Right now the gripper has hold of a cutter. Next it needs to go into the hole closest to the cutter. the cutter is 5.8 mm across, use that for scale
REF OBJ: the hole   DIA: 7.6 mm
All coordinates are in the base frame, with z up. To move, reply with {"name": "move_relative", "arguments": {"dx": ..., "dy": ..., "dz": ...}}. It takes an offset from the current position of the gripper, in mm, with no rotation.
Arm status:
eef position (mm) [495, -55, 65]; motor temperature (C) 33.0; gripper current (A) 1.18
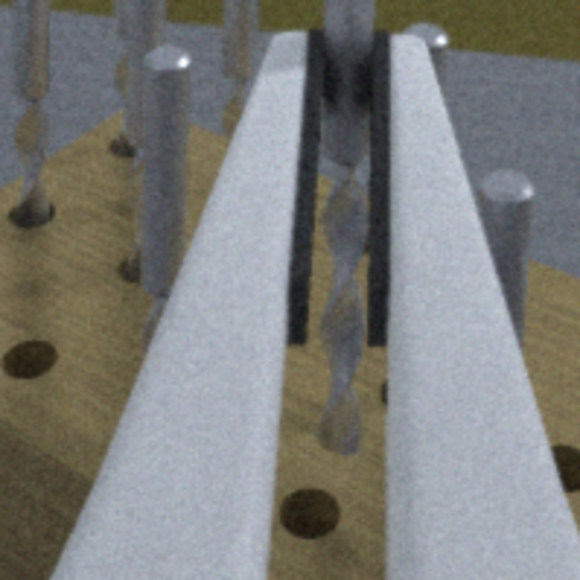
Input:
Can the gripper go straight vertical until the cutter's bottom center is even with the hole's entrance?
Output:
{"name": "move_relative", "arguments": {"dx": 0, "dy": 0, "dz": -7}}
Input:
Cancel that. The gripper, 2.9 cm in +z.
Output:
{"name": "move_relative", "arguments": {"dx": 0, "dy": 0, "dz": 29}}
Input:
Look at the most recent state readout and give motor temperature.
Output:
33.0 C
